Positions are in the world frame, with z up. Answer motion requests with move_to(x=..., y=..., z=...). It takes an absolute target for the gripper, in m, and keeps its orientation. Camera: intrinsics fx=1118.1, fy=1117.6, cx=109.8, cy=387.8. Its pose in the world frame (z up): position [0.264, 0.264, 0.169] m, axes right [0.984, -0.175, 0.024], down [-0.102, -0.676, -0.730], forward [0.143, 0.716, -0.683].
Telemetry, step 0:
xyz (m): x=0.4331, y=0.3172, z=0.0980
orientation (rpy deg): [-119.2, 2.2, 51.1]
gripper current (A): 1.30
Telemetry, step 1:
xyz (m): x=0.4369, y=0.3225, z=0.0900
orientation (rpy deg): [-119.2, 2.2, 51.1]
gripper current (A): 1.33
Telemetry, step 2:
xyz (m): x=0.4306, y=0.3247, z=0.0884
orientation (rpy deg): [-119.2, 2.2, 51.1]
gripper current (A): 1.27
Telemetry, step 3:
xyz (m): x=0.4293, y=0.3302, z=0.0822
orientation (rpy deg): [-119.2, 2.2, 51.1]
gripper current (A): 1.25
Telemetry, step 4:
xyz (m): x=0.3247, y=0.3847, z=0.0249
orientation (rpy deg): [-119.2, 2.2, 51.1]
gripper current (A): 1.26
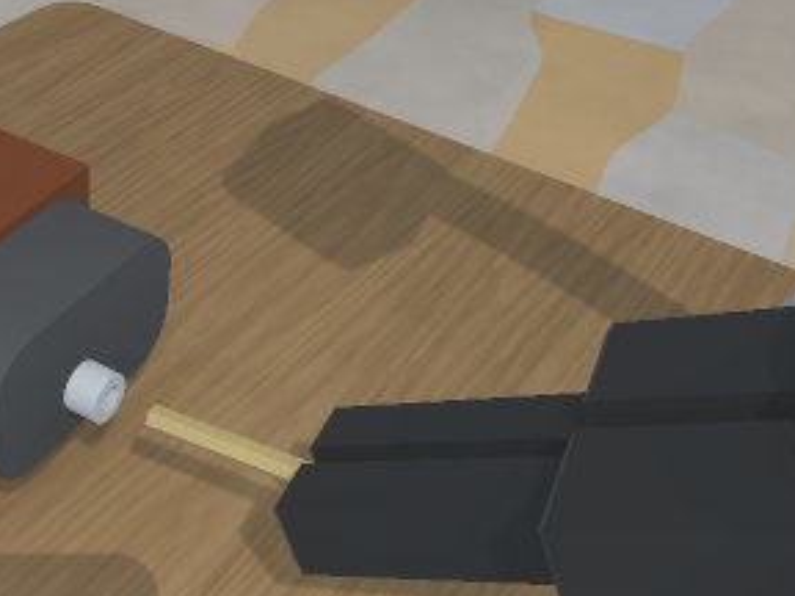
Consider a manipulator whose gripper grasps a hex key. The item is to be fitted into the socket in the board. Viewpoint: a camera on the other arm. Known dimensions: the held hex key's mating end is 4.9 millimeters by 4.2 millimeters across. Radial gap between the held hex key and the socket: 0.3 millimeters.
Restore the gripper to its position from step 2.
move_to(x=0.4306, y=0.3247, z=0.0884)
